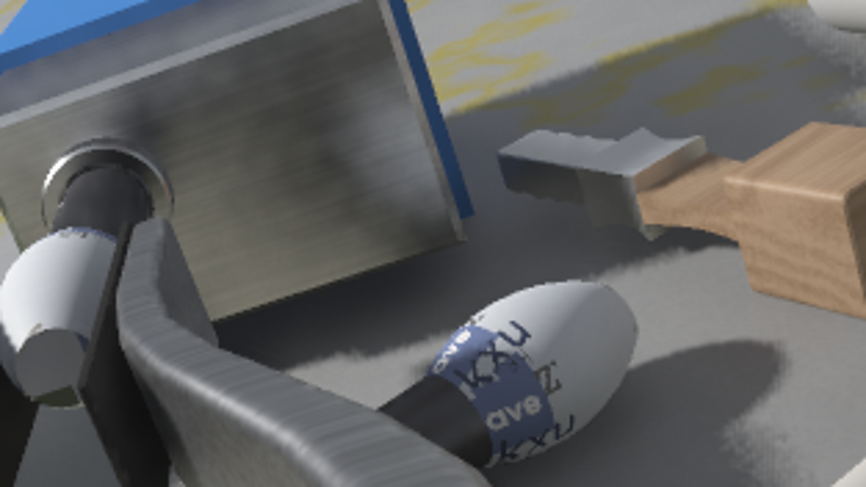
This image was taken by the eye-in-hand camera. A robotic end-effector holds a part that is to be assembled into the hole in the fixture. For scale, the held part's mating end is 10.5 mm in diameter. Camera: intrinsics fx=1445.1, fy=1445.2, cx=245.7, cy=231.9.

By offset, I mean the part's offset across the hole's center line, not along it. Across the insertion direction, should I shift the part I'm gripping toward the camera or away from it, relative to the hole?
I should shift it away from the camera.
